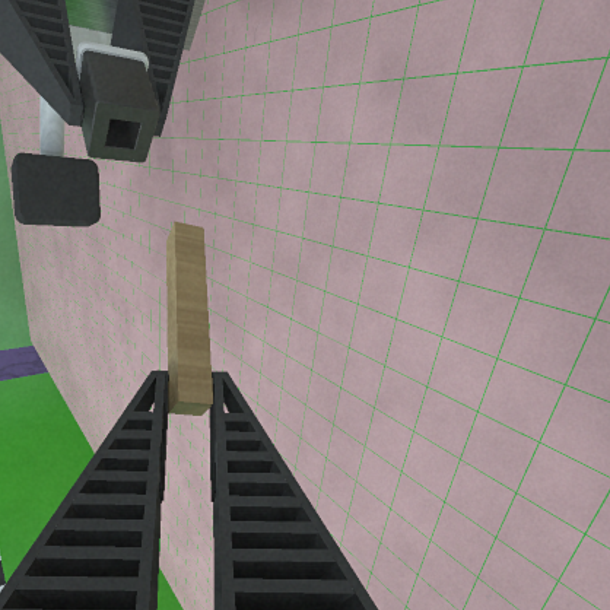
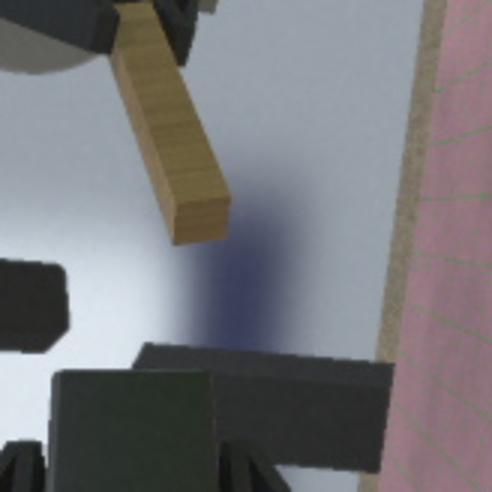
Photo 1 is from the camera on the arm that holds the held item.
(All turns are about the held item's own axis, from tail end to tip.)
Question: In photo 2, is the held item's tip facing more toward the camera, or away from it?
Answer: toward

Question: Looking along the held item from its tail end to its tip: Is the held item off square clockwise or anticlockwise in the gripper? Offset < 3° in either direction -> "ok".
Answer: clockwise
